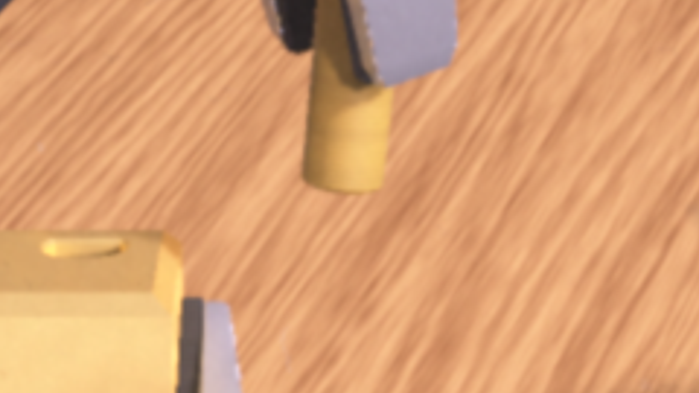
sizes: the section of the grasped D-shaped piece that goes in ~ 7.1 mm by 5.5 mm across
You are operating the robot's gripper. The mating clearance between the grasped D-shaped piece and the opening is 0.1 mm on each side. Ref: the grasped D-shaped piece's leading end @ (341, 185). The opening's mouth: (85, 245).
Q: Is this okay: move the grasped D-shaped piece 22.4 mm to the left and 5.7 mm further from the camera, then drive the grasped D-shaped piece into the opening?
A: Not yet. Swing the grasped D-shaped piece's back end 5 degrees to the left, pivoting on its tip. Twist it 6 degrees clockwise, as seen from its back end. Then make that move, and guide it straight in.
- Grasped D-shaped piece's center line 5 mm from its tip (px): (347, 128)
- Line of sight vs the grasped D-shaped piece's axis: 77 degrees
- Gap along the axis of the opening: 6.8 mm
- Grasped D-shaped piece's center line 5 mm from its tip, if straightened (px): (342, 127)
